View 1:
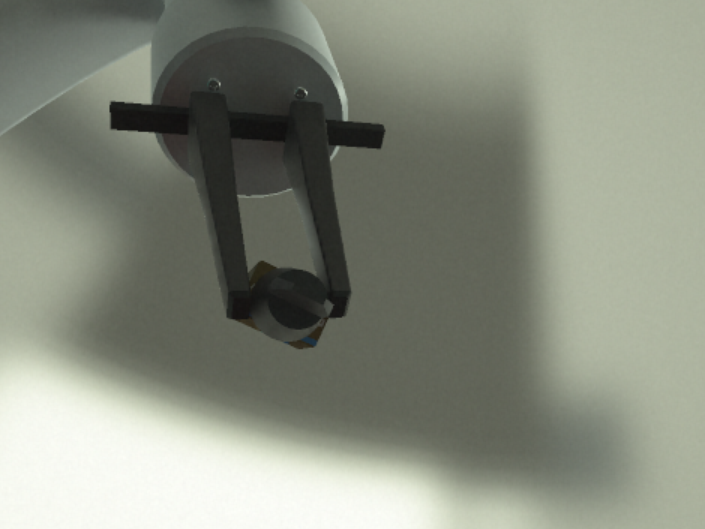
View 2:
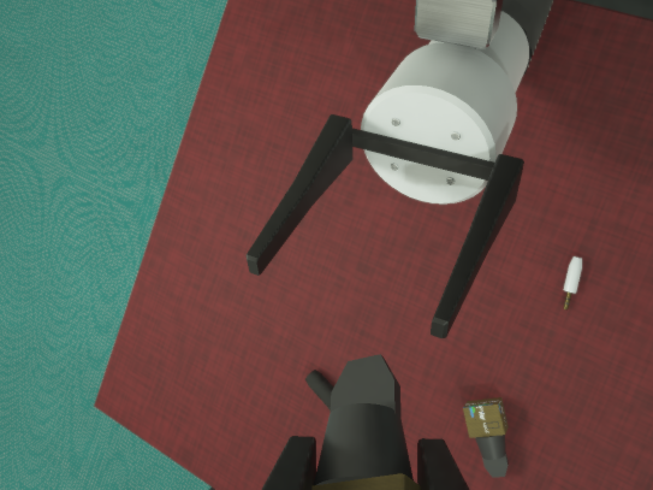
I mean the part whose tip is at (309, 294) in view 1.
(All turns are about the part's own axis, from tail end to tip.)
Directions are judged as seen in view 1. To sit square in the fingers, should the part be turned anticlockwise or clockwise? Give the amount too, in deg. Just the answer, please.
anticlockwise, 26.3°
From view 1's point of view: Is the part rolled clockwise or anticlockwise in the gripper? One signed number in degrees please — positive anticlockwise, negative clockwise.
-26.3
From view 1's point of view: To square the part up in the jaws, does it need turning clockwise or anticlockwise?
anticlockwise
